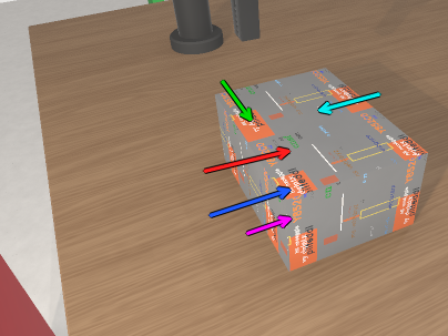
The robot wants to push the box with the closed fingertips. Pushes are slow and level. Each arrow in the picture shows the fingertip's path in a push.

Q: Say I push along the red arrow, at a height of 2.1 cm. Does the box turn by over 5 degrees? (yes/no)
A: yes
